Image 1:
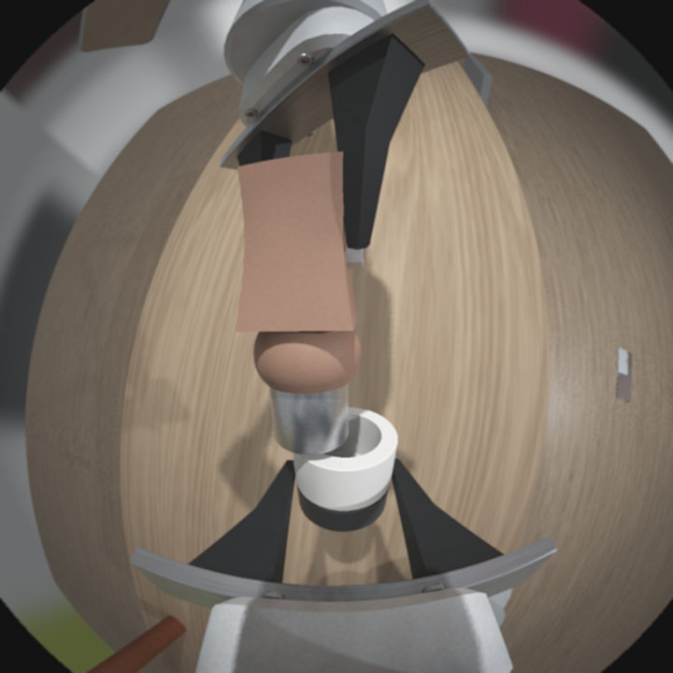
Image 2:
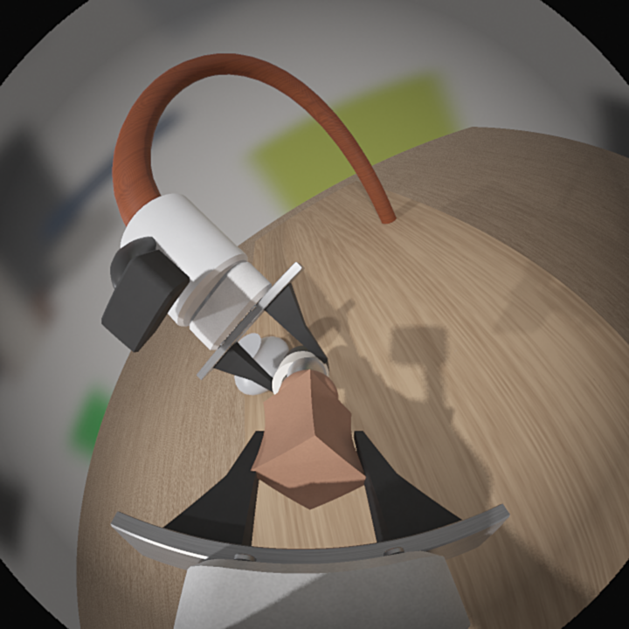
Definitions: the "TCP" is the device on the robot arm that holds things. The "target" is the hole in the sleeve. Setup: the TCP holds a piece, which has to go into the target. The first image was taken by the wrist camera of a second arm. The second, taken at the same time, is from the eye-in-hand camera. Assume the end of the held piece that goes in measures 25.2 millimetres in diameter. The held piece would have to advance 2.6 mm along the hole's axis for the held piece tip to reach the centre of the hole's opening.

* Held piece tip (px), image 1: (311, 435)
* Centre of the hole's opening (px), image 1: (344, 433)
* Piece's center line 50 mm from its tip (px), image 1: (305, 284)
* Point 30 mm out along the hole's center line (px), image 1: (346, 355)
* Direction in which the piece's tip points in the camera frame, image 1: [0.02, 0.99, 0.17]
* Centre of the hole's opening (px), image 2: (300, 388)
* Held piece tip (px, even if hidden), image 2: (306, 374)
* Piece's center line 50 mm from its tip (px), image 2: (309, 423)
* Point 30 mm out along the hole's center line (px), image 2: (294, 411)
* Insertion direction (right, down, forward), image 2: [0.06, -0.20, 0.98]
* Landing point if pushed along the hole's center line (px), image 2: (307, 372)
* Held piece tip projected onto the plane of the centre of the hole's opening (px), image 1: (311, 441)
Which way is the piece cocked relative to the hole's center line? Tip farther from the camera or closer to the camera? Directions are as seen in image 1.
Closer
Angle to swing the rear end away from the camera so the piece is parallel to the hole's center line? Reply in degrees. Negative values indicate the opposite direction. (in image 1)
-8
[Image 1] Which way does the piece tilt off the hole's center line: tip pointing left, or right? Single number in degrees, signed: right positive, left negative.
1
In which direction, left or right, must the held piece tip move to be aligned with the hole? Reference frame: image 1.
Right
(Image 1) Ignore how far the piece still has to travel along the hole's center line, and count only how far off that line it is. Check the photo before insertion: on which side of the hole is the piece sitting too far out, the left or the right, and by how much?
The left, 11.7 mm
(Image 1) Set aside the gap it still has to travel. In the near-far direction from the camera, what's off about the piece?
It's too near the camera.
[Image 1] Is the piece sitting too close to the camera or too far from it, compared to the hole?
Too close
